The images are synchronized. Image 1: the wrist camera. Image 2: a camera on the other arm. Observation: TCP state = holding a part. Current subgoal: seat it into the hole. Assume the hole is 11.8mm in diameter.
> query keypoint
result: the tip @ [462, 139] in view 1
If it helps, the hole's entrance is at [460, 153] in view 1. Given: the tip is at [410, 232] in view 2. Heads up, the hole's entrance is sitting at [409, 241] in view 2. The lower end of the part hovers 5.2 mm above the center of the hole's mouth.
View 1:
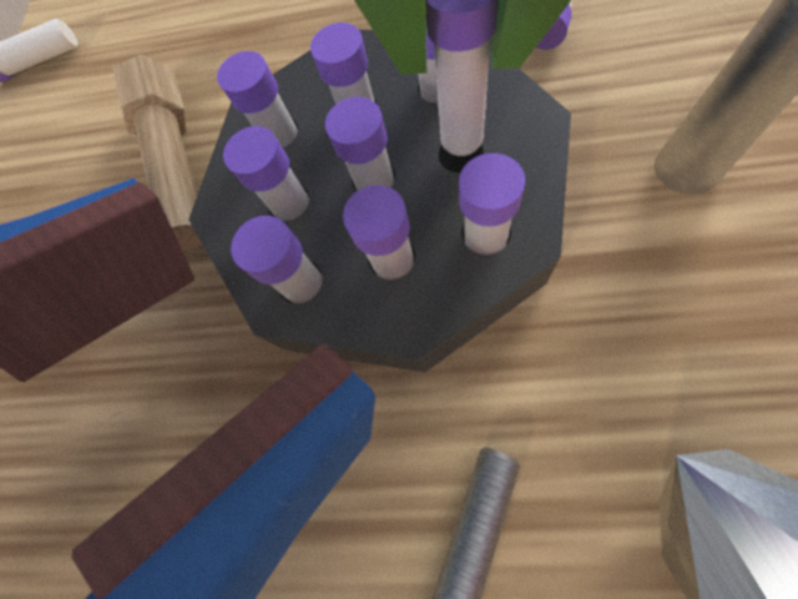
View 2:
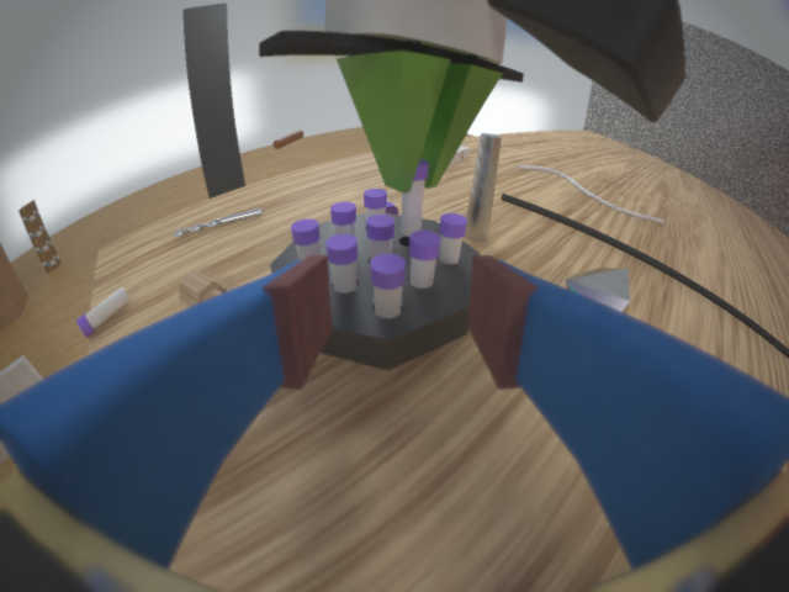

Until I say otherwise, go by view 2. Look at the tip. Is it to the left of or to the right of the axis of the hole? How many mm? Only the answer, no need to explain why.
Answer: 0 mm
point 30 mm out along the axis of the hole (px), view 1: [459, 53]
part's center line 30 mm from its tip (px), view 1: [461, 28]
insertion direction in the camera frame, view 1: [0.15, 0.32, 0.94]
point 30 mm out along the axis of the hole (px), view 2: [412, 187]
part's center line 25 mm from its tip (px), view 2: [413, 187]
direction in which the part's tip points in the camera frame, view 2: [-0.04, 0.76, 0.64]
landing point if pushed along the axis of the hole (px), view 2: [410, 241]
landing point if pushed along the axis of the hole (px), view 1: [462, 153]
